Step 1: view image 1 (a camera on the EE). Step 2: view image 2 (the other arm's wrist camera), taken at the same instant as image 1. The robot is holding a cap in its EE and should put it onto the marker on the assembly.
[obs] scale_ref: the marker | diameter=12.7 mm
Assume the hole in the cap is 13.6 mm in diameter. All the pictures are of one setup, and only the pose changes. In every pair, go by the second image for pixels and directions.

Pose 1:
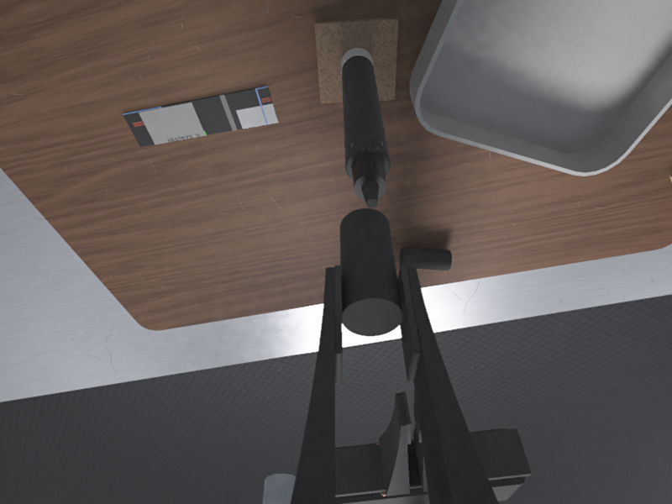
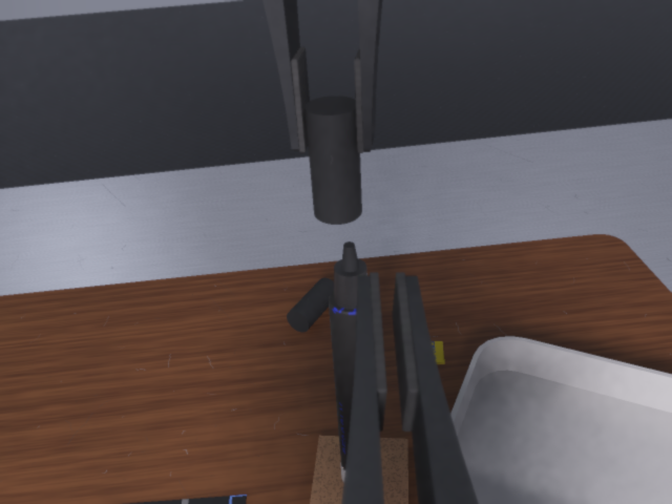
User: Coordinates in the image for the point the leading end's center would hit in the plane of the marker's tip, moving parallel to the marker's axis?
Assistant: (340, 244)

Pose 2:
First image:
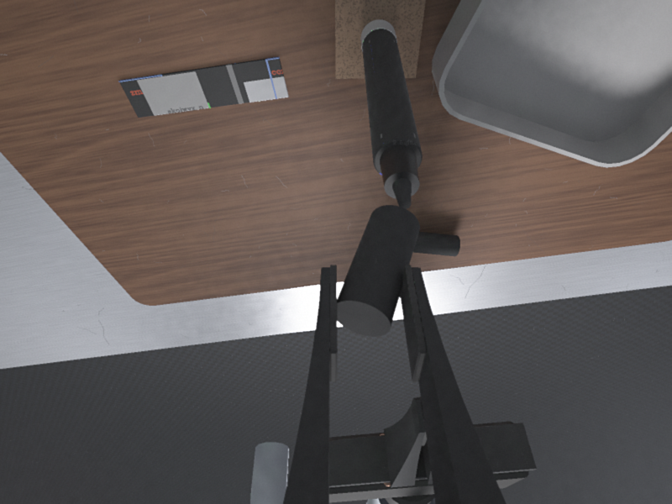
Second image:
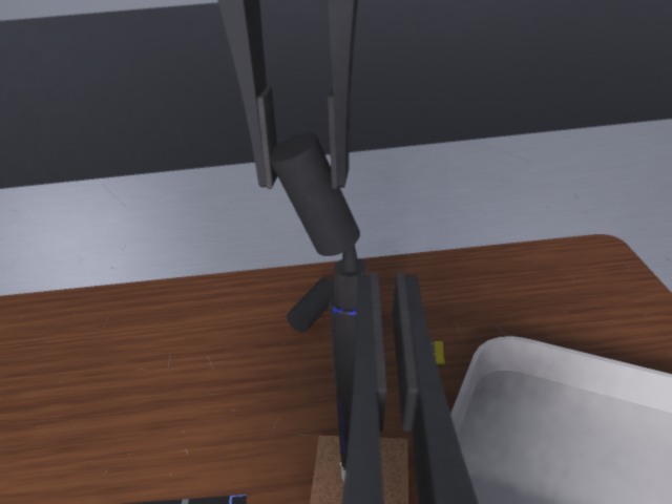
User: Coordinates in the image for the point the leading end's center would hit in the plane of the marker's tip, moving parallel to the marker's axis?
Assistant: (338, 251)

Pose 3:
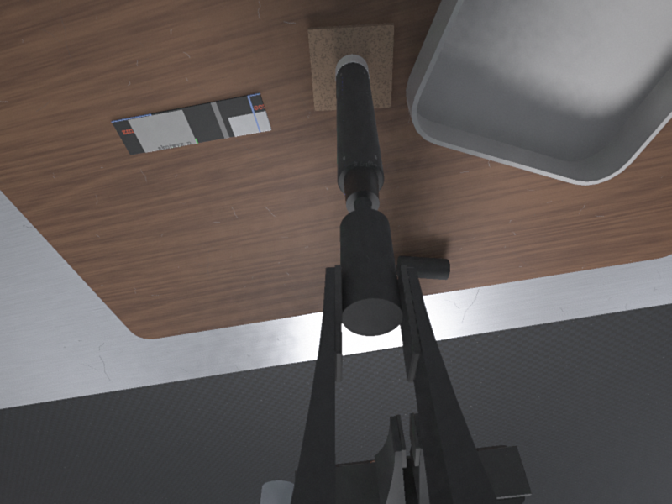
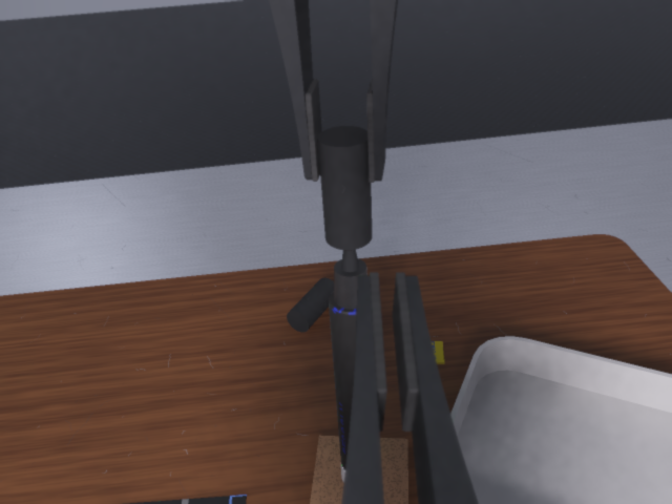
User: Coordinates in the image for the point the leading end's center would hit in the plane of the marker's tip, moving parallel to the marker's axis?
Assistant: (349, 244)

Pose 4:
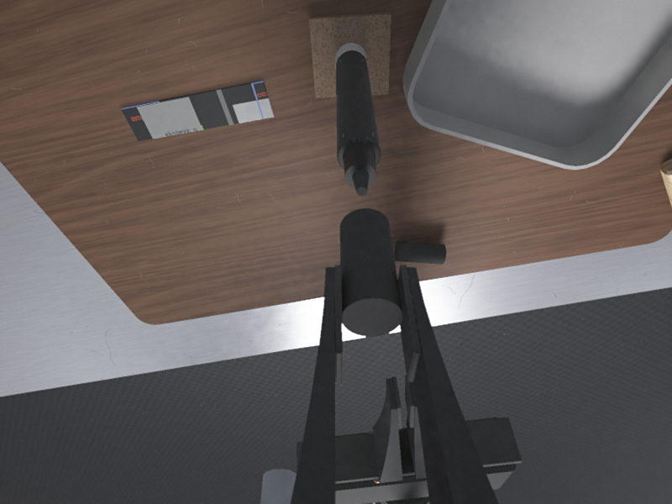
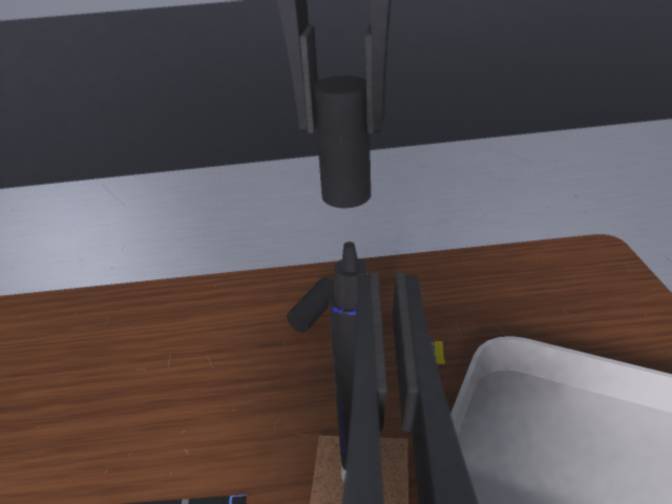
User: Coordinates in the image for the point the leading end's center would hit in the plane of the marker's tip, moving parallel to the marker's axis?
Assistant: (348, 245)

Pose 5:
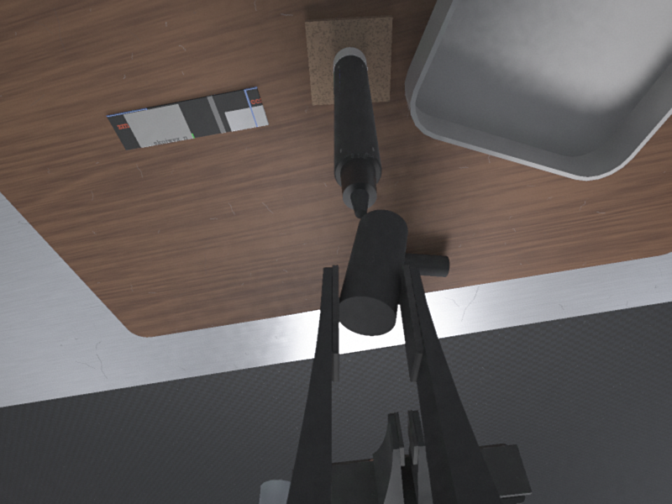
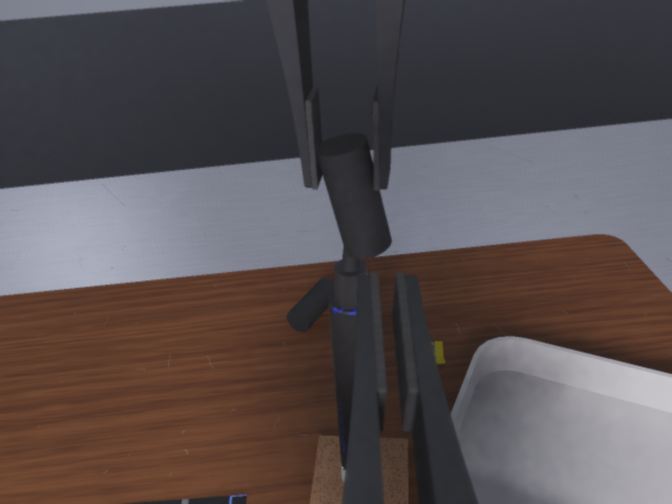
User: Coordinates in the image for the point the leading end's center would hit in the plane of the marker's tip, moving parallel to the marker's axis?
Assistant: (368, 252)
